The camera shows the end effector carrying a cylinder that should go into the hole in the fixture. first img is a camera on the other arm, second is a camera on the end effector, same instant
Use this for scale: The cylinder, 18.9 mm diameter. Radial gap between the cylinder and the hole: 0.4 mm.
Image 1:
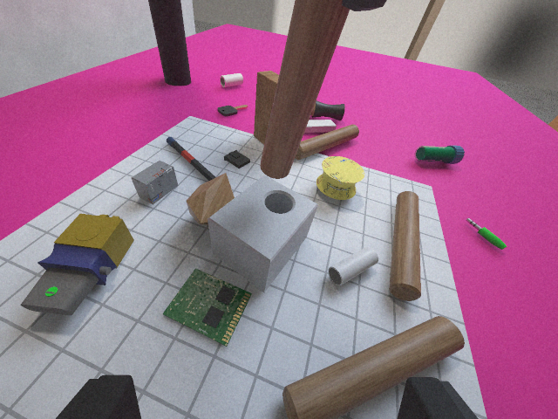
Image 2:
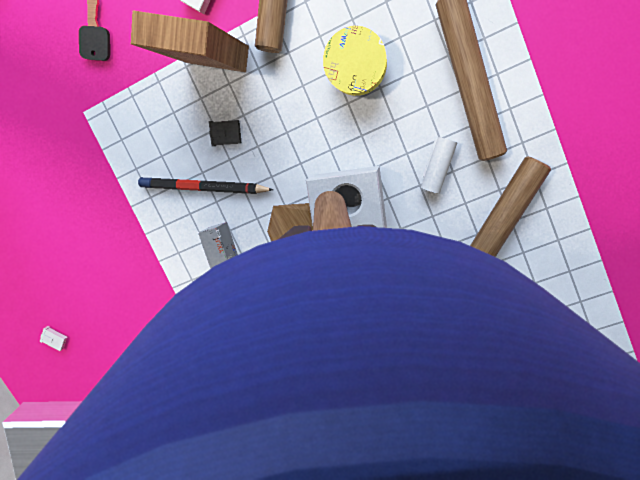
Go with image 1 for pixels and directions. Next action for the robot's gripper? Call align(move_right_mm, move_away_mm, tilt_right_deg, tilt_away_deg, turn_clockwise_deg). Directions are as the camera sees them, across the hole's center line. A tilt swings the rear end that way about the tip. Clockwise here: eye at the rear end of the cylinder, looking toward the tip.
align(6.3, -4.5, -6, 7, 0)

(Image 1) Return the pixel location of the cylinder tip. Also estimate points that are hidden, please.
(274, 169)

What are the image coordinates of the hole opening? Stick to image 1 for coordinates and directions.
(279, 201)

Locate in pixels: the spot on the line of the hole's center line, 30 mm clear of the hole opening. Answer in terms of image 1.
(285, 165)

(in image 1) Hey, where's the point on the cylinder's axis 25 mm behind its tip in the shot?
(284, 136)

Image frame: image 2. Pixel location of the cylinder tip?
(329, 205)

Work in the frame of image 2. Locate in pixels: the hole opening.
(346, 200)

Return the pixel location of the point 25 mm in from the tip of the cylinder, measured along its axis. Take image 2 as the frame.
(330, 214)

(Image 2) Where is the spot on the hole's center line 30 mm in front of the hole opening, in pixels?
(341, 207)

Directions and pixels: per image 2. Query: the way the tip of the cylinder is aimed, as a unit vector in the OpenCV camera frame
[-0.01, -0.26, 0.97]

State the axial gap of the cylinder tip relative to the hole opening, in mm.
22.8

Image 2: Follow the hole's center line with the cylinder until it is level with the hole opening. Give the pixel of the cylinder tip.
(334, 200)

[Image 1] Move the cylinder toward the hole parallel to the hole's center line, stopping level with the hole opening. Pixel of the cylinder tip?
(270, 195)
